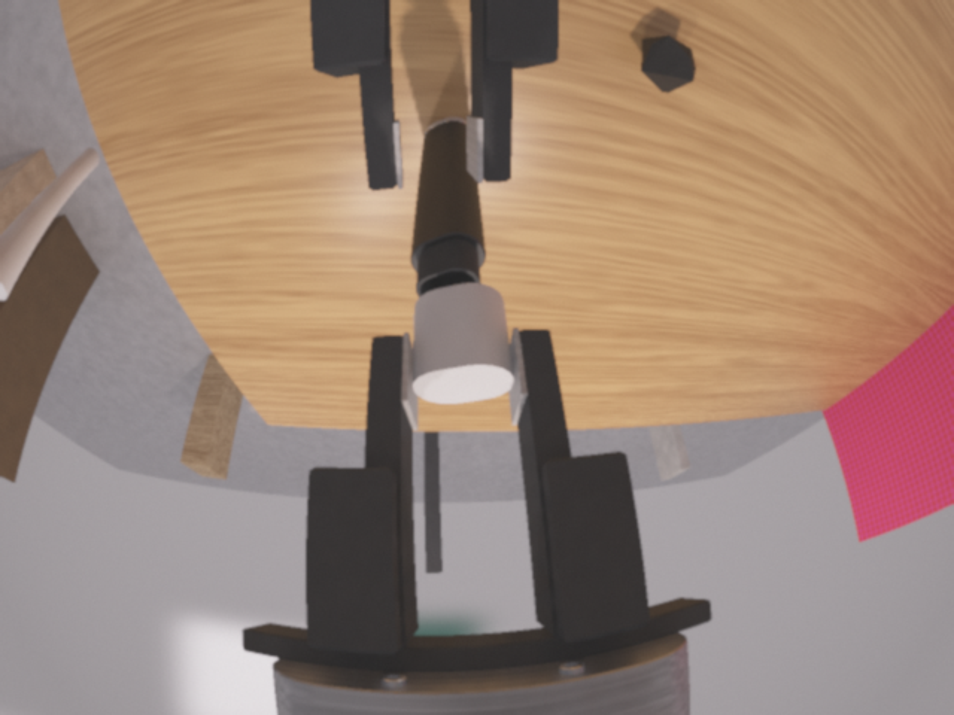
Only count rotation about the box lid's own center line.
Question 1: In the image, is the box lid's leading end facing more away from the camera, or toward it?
Away

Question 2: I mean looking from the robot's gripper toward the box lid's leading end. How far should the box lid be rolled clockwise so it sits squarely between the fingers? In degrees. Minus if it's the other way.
+14

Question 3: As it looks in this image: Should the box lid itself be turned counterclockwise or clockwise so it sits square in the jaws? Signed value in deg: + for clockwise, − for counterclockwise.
+14

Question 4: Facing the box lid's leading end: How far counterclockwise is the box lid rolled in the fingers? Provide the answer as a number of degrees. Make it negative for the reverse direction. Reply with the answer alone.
-14
